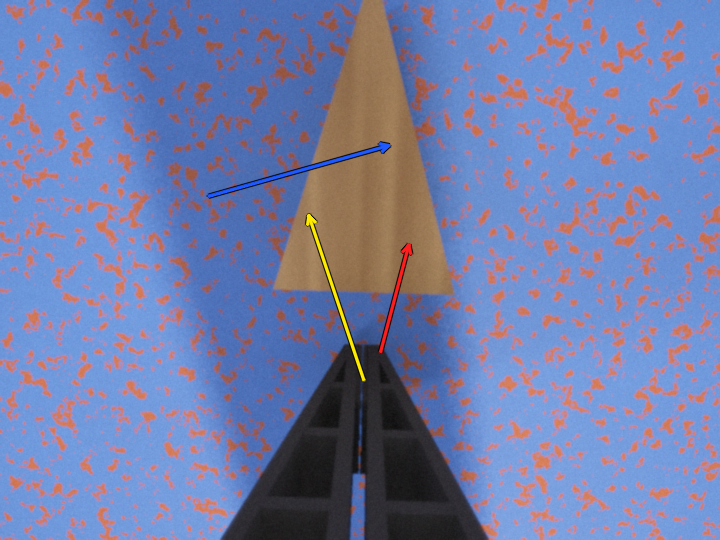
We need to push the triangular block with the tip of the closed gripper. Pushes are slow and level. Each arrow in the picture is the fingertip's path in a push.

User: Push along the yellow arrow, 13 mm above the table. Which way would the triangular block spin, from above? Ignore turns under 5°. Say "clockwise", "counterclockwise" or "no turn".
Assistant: clockwise
